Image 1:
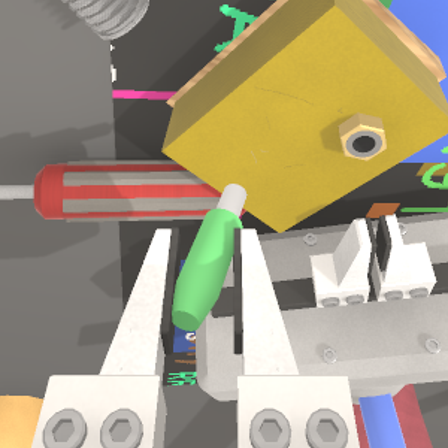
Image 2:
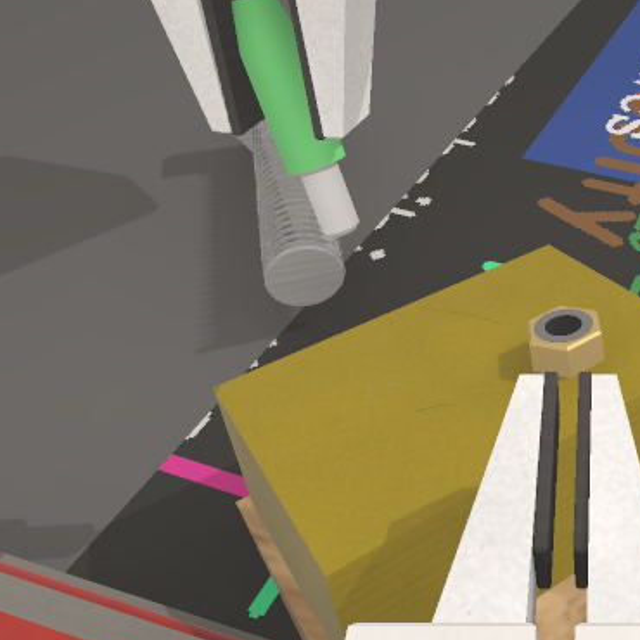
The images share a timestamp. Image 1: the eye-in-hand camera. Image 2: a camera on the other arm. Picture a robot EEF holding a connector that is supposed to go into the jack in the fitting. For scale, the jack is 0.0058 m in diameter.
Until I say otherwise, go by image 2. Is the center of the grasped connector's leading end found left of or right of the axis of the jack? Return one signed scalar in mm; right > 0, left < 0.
-29.5
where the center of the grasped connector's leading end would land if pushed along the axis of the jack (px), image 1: (240, 142)
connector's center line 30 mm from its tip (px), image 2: (267, 37)
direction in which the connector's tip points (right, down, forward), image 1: [0.27, -0.53, 0.80]
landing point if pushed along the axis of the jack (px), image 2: (366, 328)

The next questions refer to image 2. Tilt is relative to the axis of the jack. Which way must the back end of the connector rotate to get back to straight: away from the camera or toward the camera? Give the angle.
Toward the camera, 9°

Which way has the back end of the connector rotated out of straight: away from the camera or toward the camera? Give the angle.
Away from the camera, 9°

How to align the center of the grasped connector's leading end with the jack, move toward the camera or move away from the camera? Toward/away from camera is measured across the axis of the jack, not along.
toward

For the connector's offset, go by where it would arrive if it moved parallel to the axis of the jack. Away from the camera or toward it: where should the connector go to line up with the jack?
Toward it

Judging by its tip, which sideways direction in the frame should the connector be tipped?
Left

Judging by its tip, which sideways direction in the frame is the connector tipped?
Right
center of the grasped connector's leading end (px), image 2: (343, 232)
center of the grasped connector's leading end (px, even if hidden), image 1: (236, 190)
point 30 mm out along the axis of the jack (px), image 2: (538, 142)
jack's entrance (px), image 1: (363, 144)
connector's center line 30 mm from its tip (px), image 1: (195, 294)
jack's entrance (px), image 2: (563, 325)

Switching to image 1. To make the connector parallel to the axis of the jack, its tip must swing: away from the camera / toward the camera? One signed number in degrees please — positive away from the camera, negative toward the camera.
-6
